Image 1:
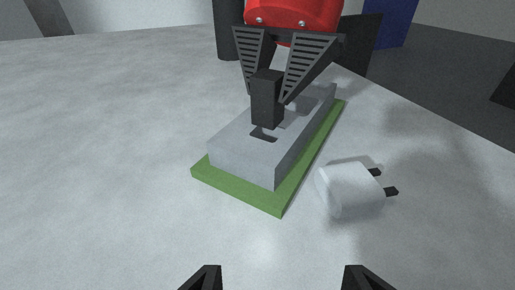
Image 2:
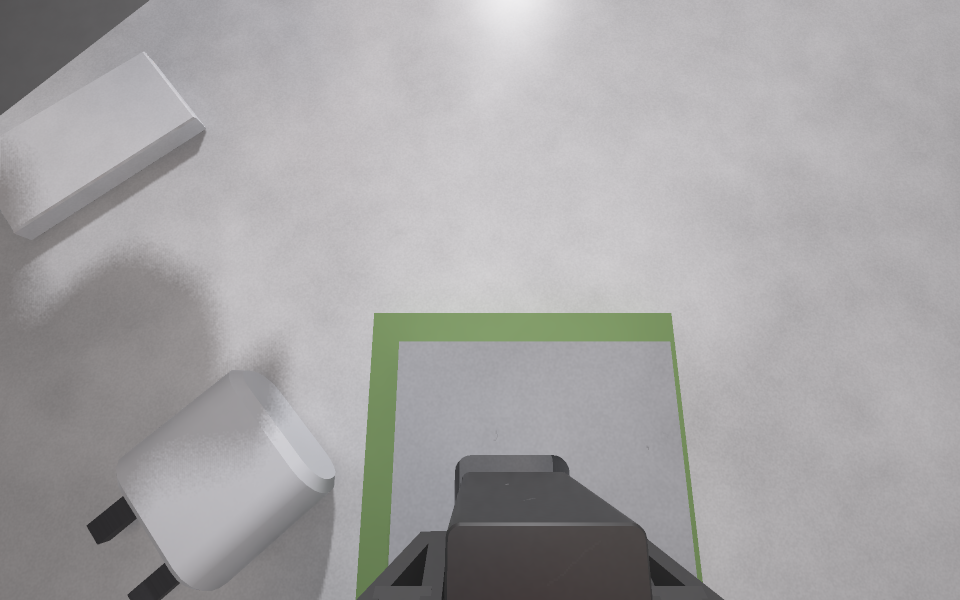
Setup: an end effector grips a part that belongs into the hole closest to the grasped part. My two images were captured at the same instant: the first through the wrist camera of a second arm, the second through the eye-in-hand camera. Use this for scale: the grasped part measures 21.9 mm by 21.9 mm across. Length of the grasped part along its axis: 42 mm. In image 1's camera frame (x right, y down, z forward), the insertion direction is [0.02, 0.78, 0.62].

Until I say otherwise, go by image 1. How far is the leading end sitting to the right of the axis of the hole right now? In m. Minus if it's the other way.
0.0001
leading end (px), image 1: [267, 121]
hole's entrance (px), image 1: [267, 131]
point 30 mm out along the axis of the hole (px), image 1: [267, 101]
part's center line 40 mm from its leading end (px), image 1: [268, 77]
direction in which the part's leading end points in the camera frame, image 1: [0.02, 0.78, 0.62]
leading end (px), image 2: [516, 531]
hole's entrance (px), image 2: [513, 517]
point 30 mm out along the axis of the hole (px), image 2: [527, 562]
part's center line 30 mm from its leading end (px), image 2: [535, 592]
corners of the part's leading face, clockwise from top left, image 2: [461, 471], [569, 471], [575, 594], [460, 594]
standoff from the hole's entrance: 0.0110 m
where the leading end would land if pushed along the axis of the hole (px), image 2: [512, 517]
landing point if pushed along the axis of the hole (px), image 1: [267, 131]
